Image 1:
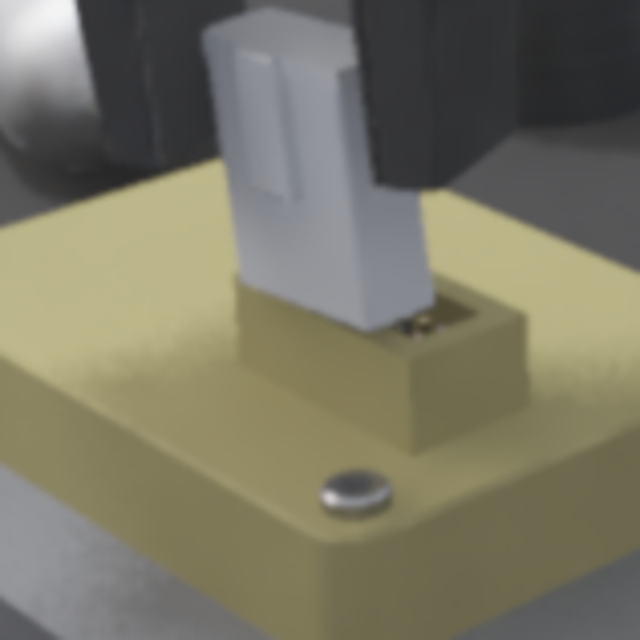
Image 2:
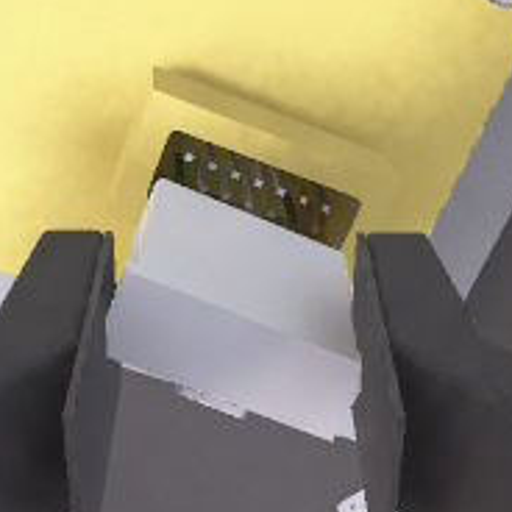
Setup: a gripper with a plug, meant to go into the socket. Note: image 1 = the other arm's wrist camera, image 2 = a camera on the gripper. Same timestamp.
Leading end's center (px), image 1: [336, 294]
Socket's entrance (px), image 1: [377, 292]
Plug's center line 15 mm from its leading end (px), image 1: [314, 135]
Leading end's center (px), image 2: [240, 247]
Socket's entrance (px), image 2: [255, 199]
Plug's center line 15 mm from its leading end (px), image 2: [236, 312]
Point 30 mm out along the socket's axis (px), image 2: [285, 333]
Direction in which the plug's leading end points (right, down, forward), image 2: [0.01, -0.51, 0.86]
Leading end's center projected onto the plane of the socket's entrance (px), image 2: [239, 241]
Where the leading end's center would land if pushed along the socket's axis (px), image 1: [336, 309]

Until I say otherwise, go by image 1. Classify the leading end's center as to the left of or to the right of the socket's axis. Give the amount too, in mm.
4 mm left

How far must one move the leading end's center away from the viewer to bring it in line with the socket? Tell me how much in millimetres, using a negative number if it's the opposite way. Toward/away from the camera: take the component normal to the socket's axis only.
3

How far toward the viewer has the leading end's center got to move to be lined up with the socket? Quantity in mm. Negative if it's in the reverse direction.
-3

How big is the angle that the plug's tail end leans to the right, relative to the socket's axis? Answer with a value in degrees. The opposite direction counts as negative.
-5

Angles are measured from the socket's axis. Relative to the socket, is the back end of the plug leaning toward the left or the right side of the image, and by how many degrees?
Toward the left side, 5 degrees

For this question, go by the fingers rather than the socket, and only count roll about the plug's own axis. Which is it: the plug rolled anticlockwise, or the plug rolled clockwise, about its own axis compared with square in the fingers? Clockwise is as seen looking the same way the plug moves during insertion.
Clockwise

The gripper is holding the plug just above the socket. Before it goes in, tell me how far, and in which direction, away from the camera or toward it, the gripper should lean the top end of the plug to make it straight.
3 degrees, toward the camera

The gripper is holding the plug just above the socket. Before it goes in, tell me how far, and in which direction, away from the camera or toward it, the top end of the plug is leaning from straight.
3 degrees, away from the camera

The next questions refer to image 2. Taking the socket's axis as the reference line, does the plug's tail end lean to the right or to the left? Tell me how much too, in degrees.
5 degrees left

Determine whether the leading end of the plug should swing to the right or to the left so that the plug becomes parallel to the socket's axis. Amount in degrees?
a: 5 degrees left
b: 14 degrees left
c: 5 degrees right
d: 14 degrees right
a

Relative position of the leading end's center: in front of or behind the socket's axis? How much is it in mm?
4 mm behind
